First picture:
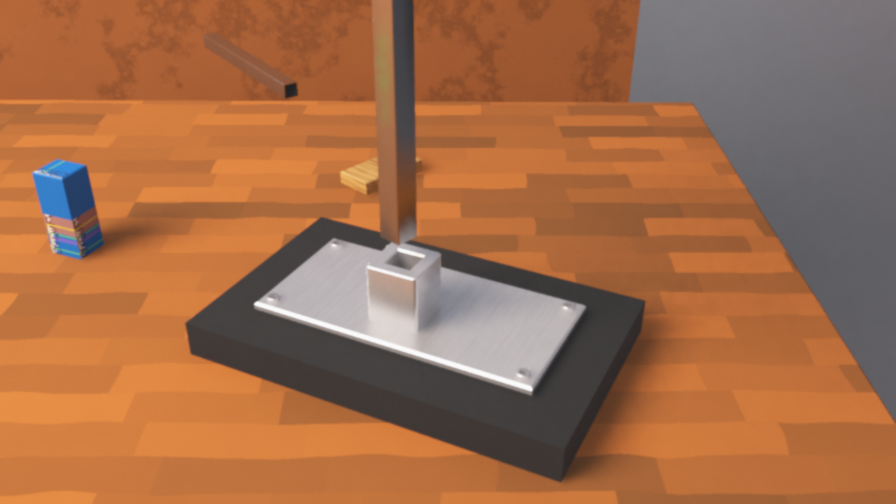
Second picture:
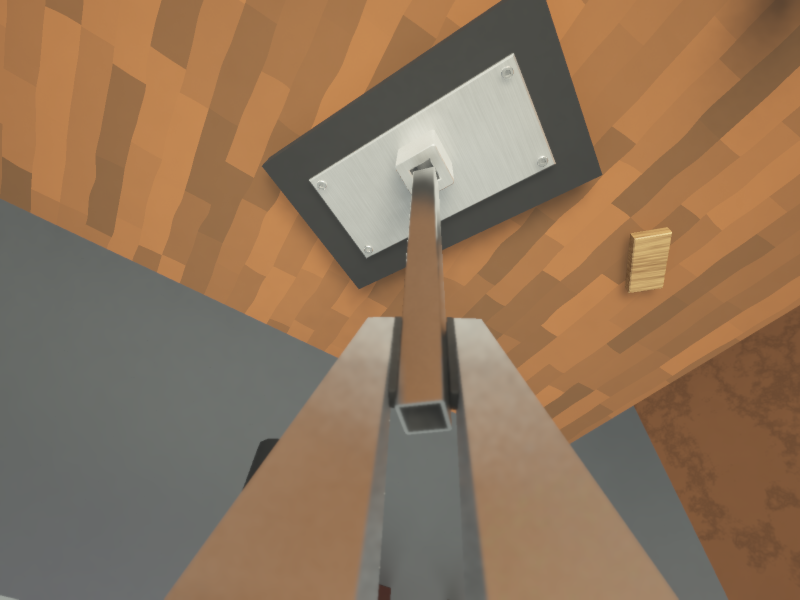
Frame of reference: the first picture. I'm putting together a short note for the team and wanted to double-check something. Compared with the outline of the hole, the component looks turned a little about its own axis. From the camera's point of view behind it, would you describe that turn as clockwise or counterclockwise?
Clockwise

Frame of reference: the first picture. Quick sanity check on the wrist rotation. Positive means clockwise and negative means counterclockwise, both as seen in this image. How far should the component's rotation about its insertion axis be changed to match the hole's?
-17°

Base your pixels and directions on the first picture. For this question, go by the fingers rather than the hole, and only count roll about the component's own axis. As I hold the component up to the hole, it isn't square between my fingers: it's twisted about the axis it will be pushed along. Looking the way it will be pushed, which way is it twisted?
Counterclockwise

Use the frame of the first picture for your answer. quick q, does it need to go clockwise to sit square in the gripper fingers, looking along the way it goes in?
yes

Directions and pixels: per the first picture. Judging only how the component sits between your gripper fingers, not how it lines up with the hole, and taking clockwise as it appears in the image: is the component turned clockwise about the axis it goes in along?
No

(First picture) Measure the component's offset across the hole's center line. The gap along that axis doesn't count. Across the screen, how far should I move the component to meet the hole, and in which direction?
1.7 mm to the right
